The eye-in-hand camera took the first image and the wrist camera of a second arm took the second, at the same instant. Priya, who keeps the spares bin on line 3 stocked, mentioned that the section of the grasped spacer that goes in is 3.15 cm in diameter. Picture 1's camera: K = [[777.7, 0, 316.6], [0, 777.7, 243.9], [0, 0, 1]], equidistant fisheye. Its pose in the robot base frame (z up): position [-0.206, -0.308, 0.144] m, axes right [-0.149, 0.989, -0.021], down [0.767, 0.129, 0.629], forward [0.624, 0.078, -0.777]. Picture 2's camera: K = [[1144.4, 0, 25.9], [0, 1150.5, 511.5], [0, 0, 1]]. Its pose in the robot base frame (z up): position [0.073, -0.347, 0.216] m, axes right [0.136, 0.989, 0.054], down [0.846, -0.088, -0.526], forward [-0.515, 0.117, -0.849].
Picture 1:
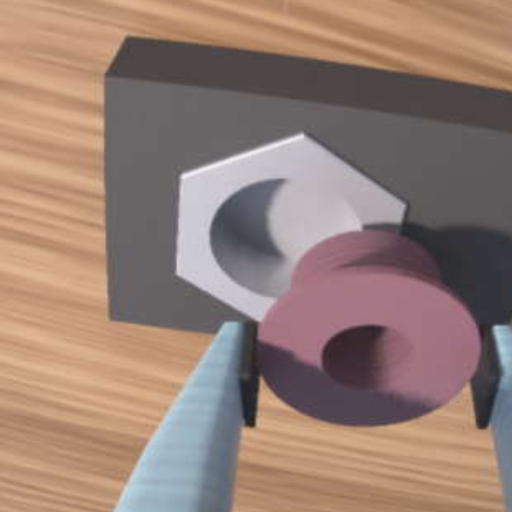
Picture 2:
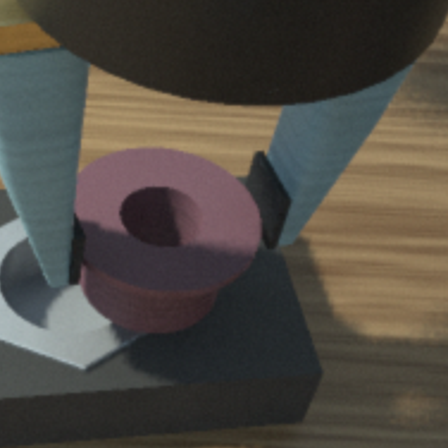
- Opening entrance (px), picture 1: (286, 242)
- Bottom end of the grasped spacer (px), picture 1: (365, 289)
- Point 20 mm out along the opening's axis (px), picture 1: (280, 310)
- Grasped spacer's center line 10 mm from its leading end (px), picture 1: (367, 324)
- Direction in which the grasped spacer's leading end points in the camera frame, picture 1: [0.02, -0.63, 0.78]
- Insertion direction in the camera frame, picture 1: [0.02, -0.63, 0.78]
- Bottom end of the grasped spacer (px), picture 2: (148, 279)
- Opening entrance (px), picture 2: (66, 279)
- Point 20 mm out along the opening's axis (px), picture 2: (74, 215)
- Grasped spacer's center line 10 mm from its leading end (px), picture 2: (155, 247)
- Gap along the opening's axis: 5 mm
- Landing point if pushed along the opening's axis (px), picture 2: (145, 294)
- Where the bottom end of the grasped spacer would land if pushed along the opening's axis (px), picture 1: (365, 274)
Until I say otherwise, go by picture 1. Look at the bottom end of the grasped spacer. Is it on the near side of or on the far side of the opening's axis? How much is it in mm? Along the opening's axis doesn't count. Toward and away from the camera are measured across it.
8 mm to the far side
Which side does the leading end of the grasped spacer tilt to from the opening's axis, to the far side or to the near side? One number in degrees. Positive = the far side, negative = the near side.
0
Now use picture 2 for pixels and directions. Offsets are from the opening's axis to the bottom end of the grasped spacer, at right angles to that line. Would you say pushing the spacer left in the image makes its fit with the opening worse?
No
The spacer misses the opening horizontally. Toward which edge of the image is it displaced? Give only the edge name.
right
